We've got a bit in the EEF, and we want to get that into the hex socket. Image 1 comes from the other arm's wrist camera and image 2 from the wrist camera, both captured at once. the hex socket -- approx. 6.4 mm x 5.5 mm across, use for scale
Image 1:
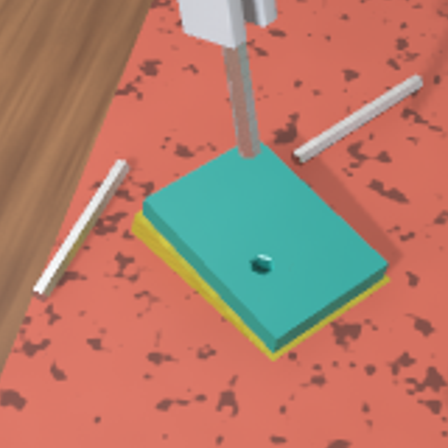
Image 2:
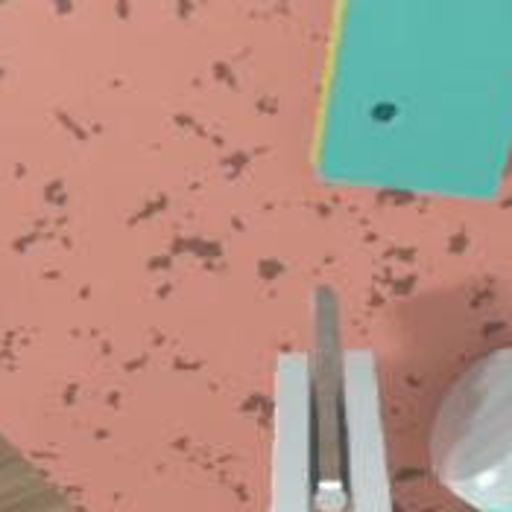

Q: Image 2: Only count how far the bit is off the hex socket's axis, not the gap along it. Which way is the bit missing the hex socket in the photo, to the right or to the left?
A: It's missing it to the left.
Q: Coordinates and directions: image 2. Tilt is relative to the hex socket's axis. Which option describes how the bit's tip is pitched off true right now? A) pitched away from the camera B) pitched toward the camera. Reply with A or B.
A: A
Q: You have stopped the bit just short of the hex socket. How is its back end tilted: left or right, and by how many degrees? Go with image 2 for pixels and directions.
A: Right, 2°
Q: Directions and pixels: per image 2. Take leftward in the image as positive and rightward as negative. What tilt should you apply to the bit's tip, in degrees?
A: -2°
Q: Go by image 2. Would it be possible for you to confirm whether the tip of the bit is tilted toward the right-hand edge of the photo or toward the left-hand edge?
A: It is tilted toward the left-hand edge.
